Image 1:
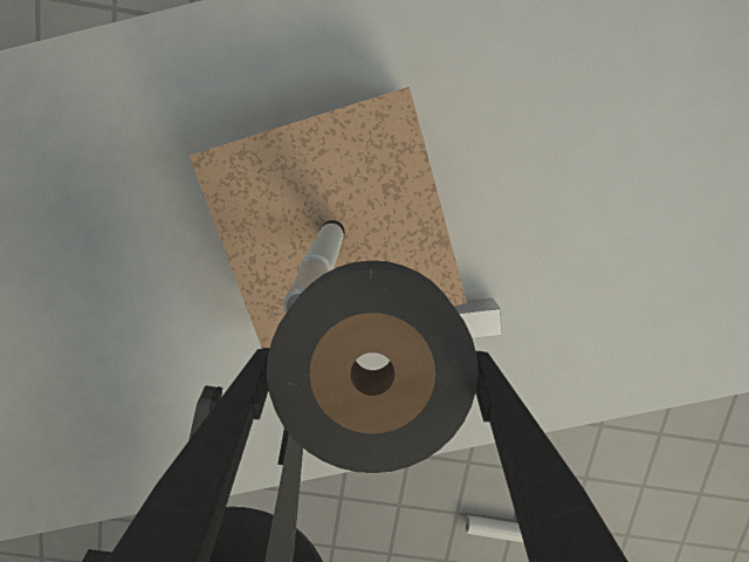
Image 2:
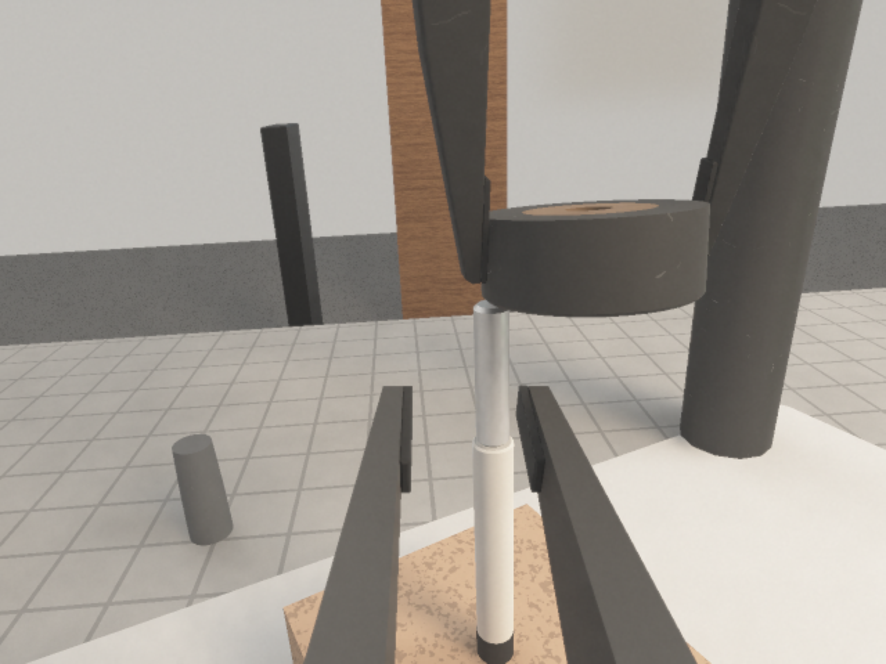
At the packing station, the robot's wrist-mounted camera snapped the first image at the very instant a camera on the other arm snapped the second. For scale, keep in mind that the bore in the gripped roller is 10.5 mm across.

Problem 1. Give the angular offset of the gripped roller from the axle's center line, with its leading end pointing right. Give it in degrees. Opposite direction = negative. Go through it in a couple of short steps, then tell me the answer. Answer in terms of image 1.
Leading end at (372, 351)
10 mm back along its center line: (372, 362)
If it were straight, that would be at (372, 366)
The difference has a component of 0.8 px left
At about 3.98 px/mm, that's 0.8 / 3.98 = 0.2 mm
Its back end leans asin(0.2 / 10) = 1° that way, so its leading end points right
Answer: 1
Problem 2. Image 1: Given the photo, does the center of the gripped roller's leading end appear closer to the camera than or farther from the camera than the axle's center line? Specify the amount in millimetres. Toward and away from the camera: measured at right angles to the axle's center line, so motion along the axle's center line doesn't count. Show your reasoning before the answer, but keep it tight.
Image 1: leading end at (372, 351), axle at (299, 305)
Image 2: leading end at (588, 291), axle at (491, 303)
Let g be the gap along the axis, d the offset away from image 1's camera, and s the offset to the right in image 1
s ≈ 21.9 mm
In image 1 it looks 3.2 mm out along the axis: 0.34 g + 0.92 d - 0.21 s = 3.2
In image 2 it looks 2.4 mm out along the axis: 0.95 g - 0.32 d + 0.03 s = 2.4
Solving: g = 4.2 mm, d = 6.9 mm
Answer: 6.9 mm farther
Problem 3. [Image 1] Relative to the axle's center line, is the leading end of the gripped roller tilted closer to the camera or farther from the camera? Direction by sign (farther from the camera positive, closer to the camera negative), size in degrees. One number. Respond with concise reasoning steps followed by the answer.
If it were straight, the gripped roller would be seen about 23° from end-on
It's seen about 16° from end-on
Its back end leans 23 - 16 = 7° closer to the camera, so its leading end points farther from the camera
Answer: 7
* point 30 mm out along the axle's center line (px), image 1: (279, 348)
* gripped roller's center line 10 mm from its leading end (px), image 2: (588, 248)
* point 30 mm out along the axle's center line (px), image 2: (489, 178)
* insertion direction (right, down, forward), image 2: [0.05, 0.93, 0.37]
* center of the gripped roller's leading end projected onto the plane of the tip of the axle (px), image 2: (587, 309)
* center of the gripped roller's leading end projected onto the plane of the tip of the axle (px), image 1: (372, 345)
